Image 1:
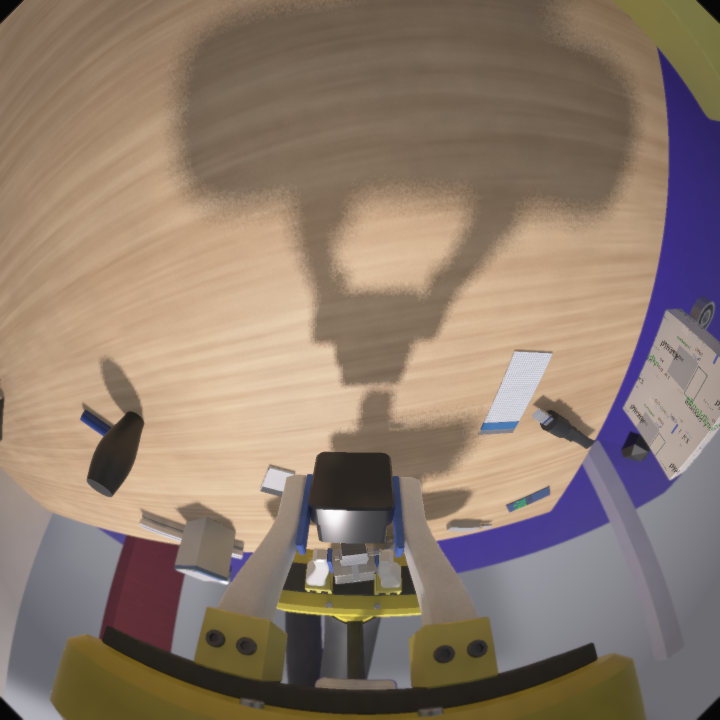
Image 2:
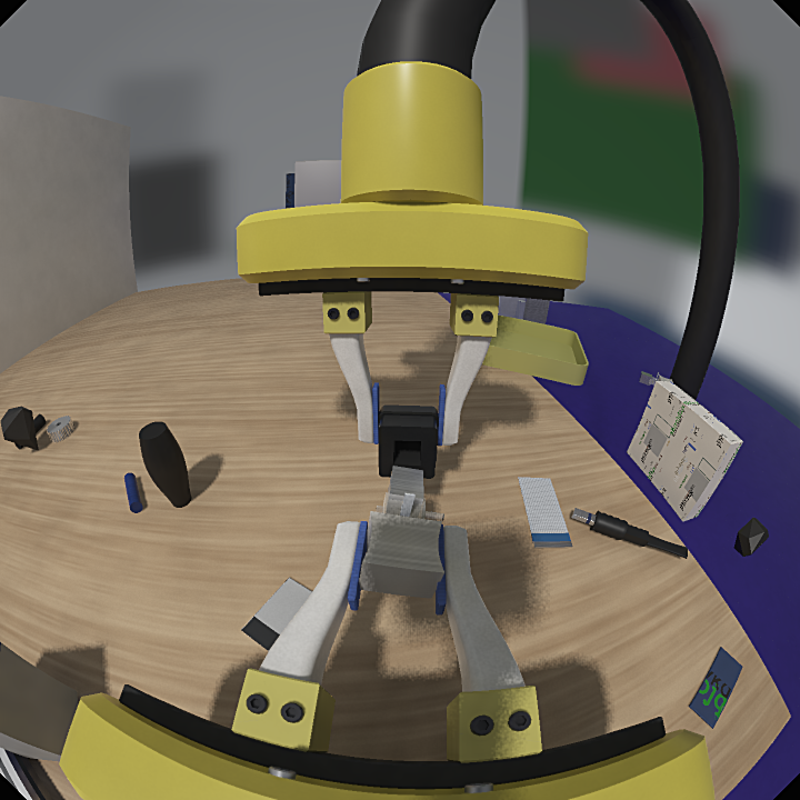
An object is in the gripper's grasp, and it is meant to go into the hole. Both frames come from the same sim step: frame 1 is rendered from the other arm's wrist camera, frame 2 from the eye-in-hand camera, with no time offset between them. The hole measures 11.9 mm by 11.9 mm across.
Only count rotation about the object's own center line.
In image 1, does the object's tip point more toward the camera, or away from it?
Toward
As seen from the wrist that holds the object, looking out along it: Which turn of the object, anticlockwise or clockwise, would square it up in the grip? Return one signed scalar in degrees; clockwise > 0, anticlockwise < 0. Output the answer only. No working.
-9.3
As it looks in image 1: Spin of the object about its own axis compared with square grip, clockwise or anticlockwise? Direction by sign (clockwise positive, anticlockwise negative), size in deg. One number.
-9.3
